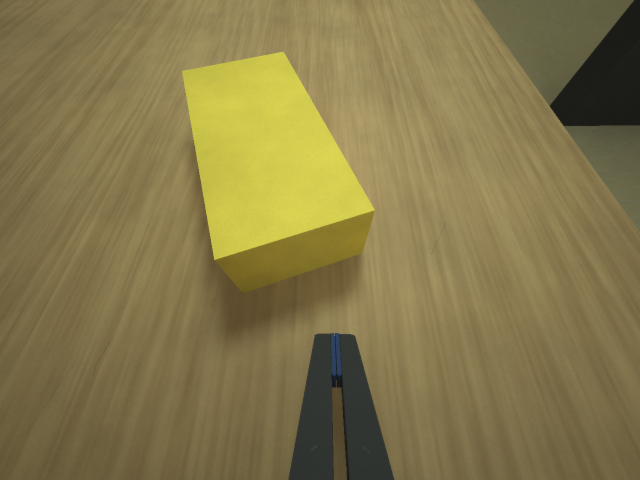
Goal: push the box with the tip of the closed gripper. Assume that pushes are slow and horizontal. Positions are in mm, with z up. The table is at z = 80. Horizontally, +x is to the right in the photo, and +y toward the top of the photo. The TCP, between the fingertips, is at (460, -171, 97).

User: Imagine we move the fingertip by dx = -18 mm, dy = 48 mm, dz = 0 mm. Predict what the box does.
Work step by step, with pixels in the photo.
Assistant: The push goes from (334, 338) to (297, 242).
In the photo, it goes mostly up.
The center of mass is at (266, 155). Projected to the push's height, it's at (267, 160).
The push's line passes through the center of mass.
Pushing up, through the center of mass, slides it with almost no turn.
Answer: It slides along with almost no turn.

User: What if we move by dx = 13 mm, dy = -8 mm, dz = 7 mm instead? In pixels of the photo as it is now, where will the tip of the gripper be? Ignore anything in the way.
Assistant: (367, 356)
